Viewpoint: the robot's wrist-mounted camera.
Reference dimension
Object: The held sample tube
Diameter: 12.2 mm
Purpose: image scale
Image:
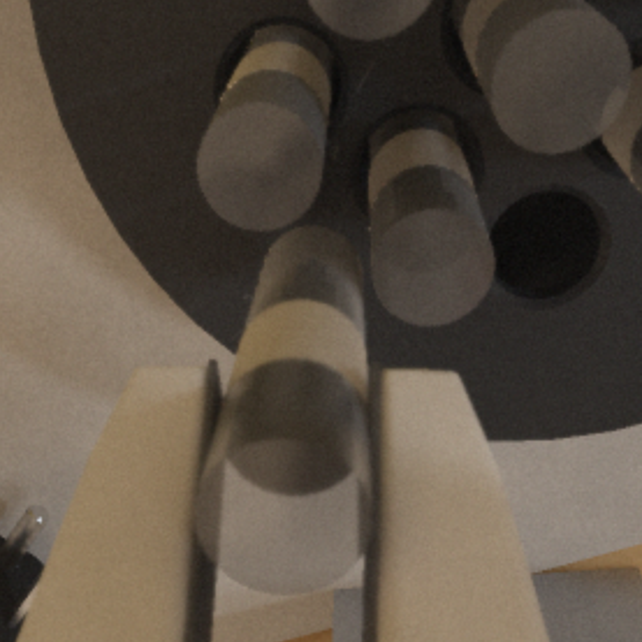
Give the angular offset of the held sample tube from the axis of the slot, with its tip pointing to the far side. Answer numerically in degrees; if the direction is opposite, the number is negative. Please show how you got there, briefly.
Tip at [312, 275]
50 mm back along its center line: [291, 447]
If it were straight, that would be at [289, 501]
The difference has a component of 50.8 px to the near side
At about 10.84 px/mm, that's 50.8 / 10.84 = 4.7 mm
Its rear end leans asin(4.7 / 50) = 5° that way, so its tip points to the far side
Final answer: +5
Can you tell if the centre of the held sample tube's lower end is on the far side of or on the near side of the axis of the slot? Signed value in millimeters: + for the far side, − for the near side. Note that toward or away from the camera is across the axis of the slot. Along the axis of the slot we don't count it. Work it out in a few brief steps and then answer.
Tip at [312, 275], slot at [544, 249]
Gap along the axis ≈ 15.6 mm
Pushed straight in, it lands at [316, 232]
Its miss has a component of 67.4 px to the near side
Scale that way ≈ 7.3 px/mm
Offset = 67.4 / 7.3 = 9.2 mm
Final answer: -9.2
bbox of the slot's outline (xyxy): [487, 193, 602, 301]
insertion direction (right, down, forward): [0.10, -0.57, 0.81]
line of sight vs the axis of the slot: 22°
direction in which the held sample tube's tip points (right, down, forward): [0.10, -0.49, 0.87]
